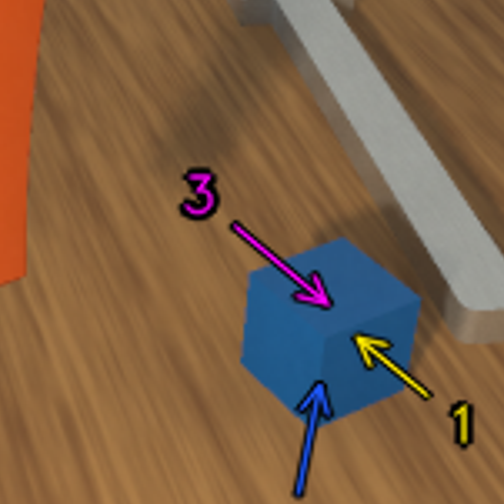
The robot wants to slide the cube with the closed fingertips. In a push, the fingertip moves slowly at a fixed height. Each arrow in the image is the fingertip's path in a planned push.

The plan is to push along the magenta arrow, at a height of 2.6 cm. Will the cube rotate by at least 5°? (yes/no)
no
